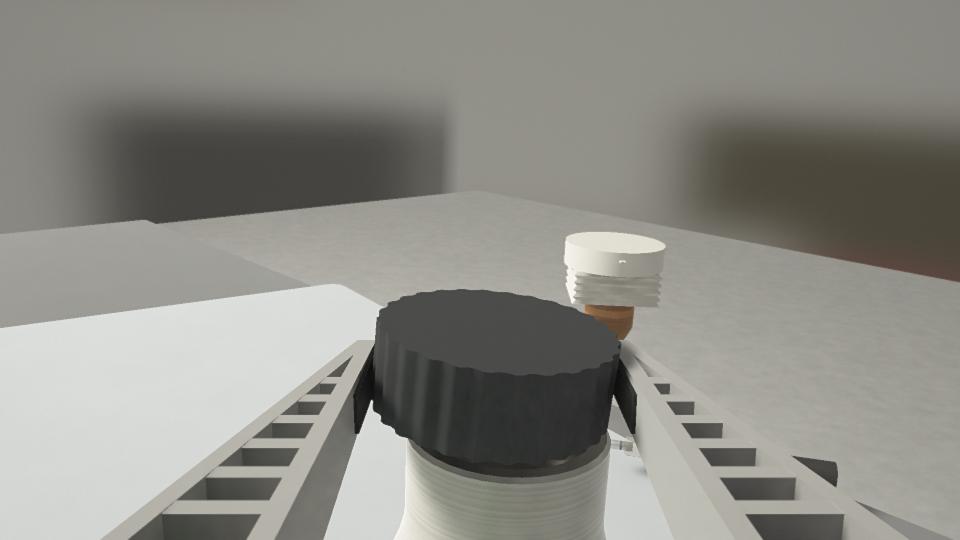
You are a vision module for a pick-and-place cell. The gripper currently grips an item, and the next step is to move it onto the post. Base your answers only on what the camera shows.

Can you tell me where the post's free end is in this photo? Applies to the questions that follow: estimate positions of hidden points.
(508, 427)

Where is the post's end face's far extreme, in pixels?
(509, 388)

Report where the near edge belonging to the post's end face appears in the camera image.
(507, 477)

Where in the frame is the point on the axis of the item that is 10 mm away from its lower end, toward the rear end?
(494, 360)

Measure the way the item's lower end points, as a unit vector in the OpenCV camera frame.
[-0.11, 0.96, 0.26]

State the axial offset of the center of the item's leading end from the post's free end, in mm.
7.2

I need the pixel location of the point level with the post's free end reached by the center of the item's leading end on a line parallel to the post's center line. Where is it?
(488, 433)

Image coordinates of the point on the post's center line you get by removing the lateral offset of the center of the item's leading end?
(510, 397)

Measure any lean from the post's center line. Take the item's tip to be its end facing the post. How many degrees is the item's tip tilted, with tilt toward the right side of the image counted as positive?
-4°

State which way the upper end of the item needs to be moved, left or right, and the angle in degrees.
Left, 4 degrees

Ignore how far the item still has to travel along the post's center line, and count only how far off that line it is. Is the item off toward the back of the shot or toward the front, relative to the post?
Toward the front

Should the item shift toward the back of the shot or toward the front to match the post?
Toward the back

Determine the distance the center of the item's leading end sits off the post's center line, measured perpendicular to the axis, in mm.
5.8
